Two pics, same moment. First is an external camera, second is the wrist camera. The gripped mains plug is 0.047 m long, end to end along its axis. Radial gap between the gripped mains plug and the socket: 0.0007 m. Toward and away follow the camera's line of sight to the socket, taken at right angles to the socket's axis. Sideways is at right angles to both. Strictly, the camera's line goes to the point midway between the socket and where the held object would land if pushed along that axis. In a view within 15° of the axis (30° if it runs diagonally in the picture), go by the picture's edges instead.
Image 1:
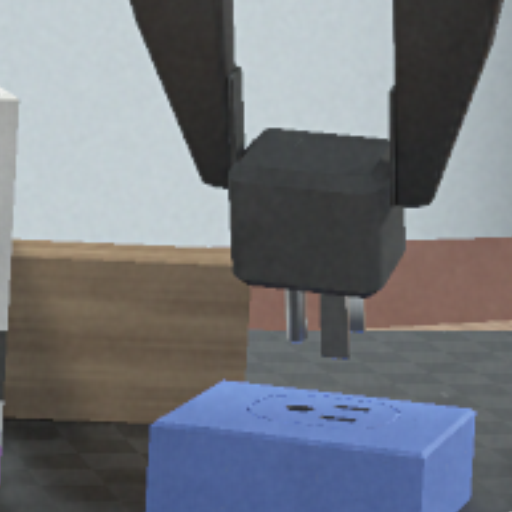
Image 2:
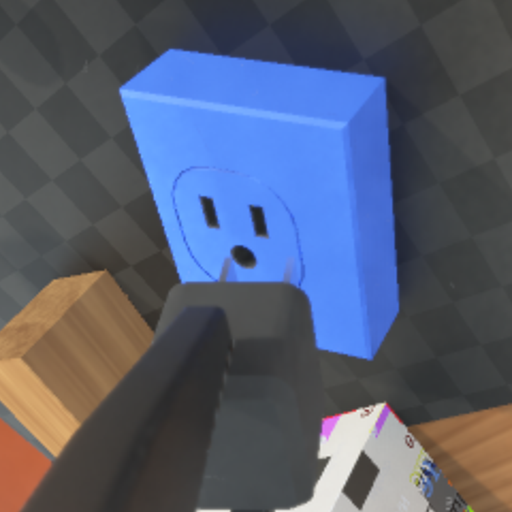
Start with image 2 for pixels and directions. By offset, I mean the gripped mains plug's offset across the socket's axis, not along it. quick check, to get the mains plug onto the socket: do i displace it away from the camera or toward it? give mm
away from the camera, 14 mm

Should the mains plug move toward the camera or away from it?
away

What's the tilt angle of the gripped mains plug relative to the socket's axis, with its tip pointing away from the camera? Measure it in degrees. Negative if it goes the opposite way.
11.7

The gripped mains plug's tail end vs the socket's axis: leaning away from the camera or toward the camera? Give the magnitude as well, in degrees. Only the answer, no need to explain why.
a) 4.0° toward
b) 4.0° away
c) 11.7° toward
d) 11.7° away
c

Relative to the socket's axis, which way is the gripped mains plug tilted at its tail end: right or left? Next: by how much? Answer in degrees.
Right, 14.1°
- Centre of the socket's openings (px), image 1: (323, 411)
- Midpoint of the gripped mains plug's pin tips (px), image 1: (322, 341)
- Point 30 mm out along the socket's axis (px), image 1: (331, 282)
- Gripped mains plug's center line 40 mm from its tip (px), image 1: (316, 180)
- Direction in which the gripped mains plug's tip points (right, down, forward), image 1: [0.02, 0.93, 0.37]
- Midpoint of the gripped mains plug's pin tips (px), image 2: (266, 288)
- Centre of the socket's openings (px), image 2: (238, 236)
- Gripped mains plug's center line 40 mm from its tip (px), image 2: (235, 429)
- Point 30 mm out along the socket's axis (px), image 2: (172, 315)
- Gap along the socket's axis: 20 mm
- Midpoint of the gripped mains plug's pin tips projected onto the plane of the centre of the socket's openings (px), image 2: (304, 237)
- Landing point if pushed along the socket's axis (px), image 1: (316, 427)

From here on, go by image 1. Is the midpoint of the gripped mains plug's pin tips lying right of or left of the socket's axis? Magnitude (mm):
Left, 1 mm

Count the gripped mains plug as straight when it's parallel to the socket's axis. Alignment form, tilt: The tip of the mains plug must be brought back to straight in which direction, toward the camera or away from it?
The tip must be brought back 17.7° toward the camera.

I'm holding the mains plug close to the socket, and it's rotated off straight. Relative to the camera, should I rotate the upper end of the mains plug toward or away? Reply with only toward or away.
away
